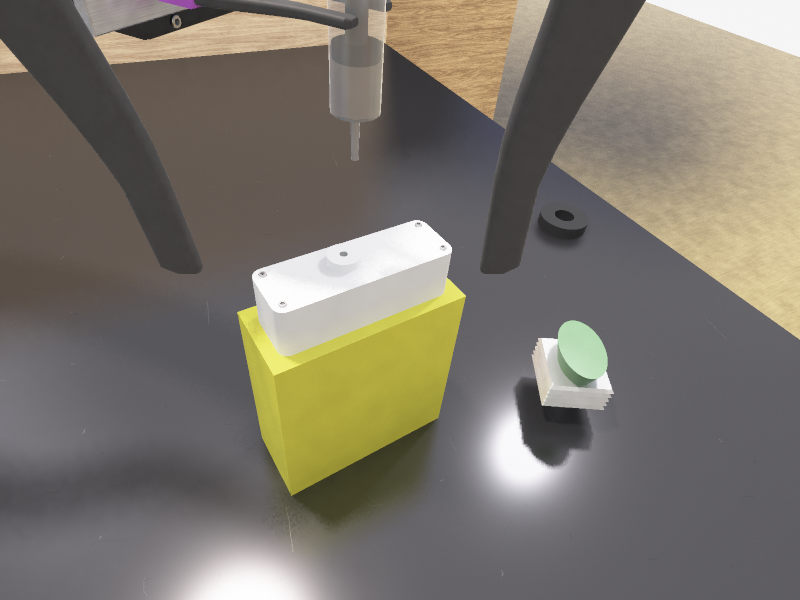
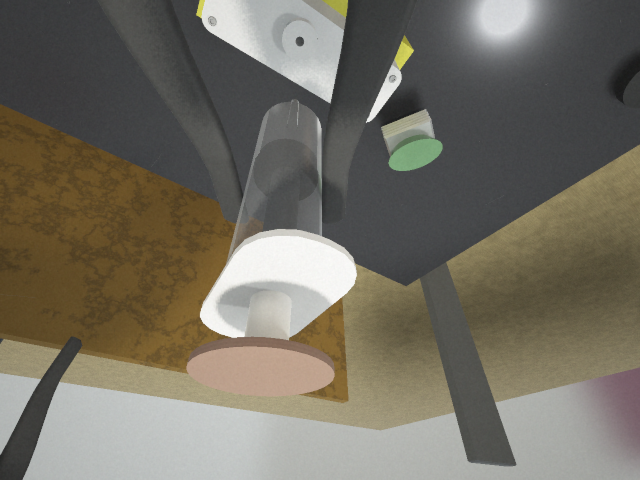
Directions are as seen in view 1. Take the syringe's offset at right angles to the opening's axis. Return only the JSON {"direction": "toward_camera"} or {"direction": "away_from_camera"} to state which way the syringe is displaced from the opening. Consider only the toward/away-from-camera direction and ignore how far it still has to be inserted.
{"direction": "toward_camera"}
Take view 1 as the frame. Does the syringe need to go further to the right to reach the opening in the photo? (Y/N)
N
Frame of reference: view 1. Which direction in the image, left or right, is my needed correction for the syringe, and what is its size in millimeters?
Left, 4.9 mm
